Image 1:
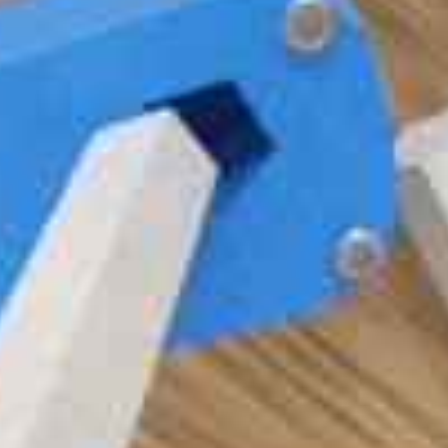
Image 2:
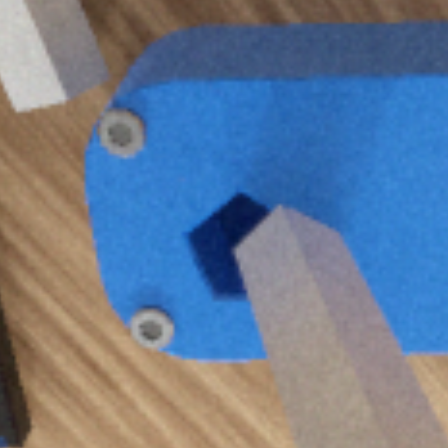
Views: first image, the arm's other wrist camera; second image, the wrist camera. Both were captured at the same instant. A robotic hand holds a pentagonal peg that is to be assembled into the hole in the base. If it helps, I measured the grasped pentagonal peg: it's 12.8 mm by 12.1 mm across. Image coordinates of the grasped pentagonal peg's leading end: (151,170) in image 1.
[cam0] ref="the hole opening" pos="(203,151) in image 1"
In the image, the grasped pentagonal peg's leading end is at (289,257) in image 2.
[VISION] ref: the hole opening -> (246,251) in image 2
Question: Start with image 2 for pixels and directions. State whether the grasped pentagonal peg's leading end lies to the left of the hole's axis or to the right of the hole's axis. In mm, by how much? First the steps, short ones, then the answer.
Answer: Leading end at (289,257), hole at (246,251)
Gap along the axis ≈ 1.6 mm
Pushed straight in, it lands at (290,252)
Its miss has a component of 43.7 px to the right
Scale that way ≈ 8.36 px/mm
Offset = 43.7 / 8.36 = 5.2 mm
So: 5.2 mm right
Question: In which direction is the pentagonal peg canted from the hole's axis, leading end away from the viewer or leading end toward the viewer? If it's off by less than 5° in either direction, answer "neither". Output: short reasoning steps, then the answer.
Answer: Leading end at (289,257)
30 mm back along its center line: (332,360)
If it were straight, that would be at (276,367)
The difference has a component of 13.7 px toward the viewer
At about 8.93 px/mm, that's 13.7 / 8.93 = 1.5 mm
Its tail end leans asin(1.5 / 30) = 3° that way, so its leading end points away from the viewer
So: neither
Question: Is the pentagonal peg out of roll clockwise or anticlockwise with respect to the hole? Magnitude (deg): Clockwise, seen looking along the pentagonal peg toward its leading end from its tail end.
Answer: 5° anticlockwise
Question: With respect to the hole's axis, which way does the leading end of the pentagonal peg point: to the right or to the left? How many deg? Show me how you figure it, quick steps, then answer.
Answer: Leading end at (289,257)
30 mm back along its center line: (332,360)
If it were straight, that would be at (276,367)
The difference has a component of 53.8 px to the right
At about 10.01 px/mm, that's 53.8 / 10.01 = 5.4 mm
Its tail end leans asin(5.4 / 30) = 10° that way, so its leading end points to the left
So: 10° left
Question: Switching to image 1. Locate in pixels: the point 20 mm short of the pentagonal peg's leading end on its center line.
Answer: (114,259)
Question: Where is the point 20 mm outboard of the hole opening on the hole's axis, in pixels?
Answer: (212,226)
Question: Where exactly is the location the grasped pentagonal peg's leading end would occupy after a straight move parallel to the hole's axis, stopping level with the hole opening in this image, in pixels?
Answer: (151,164)
